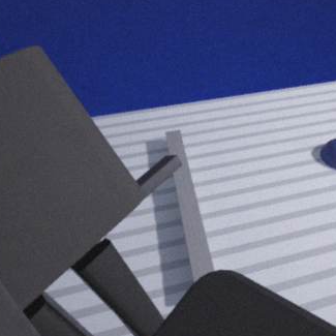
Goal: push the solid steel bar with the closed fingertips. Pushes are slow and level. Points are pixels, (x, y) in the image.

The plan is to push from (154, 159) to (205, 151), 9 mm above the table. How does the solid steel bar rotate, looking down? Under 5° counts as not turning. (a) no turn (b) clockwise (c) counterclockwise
b
